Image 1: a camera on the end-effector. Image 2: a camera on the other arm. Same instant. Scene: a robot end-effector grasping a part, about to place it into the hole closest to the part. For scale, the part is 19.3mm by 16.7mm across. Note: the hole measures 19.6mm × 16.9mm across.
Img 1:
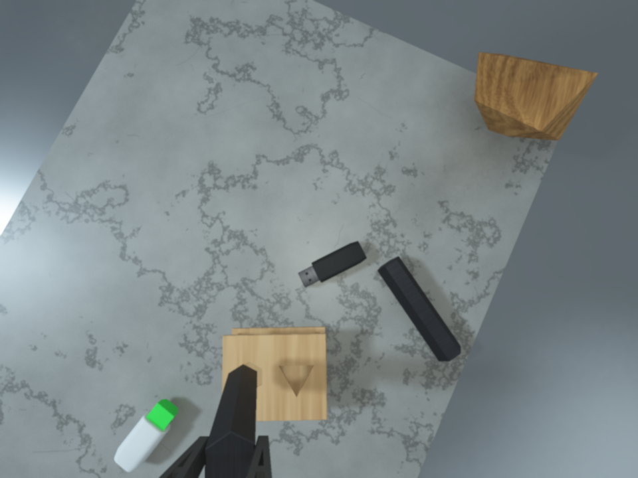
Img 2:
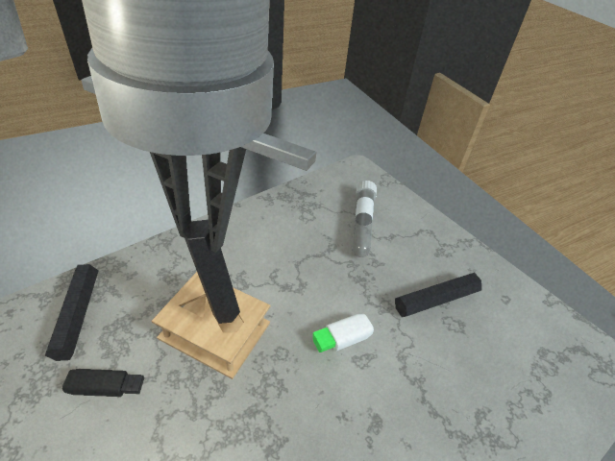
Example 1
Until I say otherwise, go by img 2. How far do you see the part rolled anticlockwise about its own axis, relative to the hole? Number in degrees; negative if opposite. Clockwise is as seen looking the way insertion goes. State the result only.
0
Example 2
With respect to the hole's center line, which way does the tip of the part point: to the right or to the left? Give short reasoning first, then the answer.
Tip at (226, 313)
50 mm back along its center line: (209, 262)
If it were straight, that would be at (221, 267)
The difference has a component of 11.8 px to the left
At about 1.66 px/mm, that's 11.8 / 1.66 = 7.1 mm
Its back end leans asin(7.1 / 50) = 8° that way, so its tip points to the right
Answer: right
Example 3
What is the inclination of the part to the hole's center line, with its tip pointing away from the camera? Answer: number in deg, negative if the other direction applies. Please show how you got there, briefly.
Tip at (226, 313)
50 mm back along its center line: (209, 262)
If it were straight, that would be at (221, 267)
The difference has a component of 6.6 px further from the camera
At about 1.22 px/mm, that's 6.6 / 1.22 = 5.4 mm
Its back end leans asin(5.4 / 50) = 6° that way, so its tip points nearer to the camera
Answer: -6
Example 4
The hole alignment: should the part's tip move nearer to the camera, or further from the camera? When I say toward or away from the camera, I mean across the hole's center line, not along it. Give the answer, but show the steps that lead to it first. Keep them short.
Img 2: tip at (226, 313), hole at (230, 322)
Img 1: tip at (242, 380), hole at (249, 376)
Let g be the gap along the axis, d the offset away from img 2's camera, and s the offset to the right in img 2
s ≈ -2.1 mm
In img 2 it looks 6.3 mm out along the axis: 0.55 g + 0.84 d = 6.3
In img 1 it looks -2.1 mm across the axis (right is positive): 0.94 d - 0.33 s = -2.1
Solving: g = 16.0 mm, d = -3.0 mm
Answer: further
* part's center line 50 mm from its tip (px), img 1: (236, 421)
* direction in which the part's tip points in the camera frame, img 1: [-0.19, 0.10, 0.98]
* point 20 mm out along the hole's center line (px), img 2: (229, 306)
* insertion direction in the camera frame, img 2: [-0.07, 0.71, 0.70]
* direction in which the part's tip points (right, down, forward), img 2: [0.09, 0.76, 0.65]
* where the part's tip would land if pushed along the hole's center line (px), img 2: (228, 326)
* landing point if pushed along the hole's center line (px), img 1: (248, 371)
